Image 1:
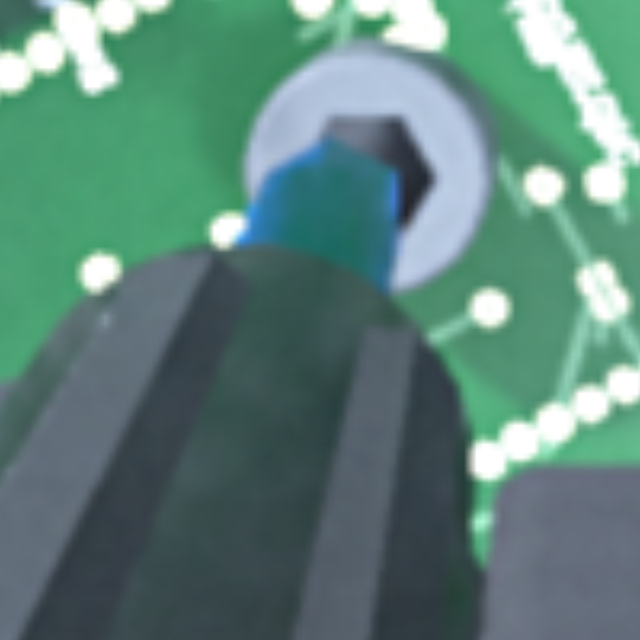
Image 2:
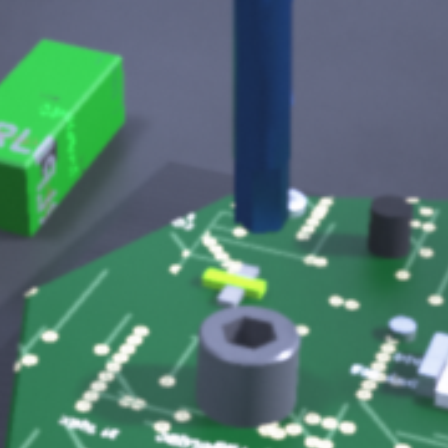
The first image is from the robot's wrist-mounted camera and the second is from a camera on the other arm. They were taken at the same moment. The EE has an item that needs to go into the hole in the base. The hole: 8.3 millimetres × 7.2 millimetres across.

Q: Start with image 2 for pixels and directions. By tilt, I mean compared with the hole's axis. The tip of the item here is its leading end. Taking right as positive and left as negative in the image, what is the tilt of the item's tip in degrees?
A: 2.9°
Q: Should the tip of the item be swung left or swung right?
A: It should be swung left.
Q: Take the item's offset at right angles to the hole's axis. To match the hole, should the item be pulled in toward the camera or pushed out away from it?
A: Pushed out
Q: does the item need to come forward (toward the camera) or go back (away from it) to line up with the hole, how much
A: back, 0.8 mm
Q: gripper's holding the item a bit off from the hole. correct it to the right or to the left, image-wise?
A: to the left
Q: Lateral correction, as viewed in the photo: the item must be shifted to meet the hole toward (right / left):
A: Left
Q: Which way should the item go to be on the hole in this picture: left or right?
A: left
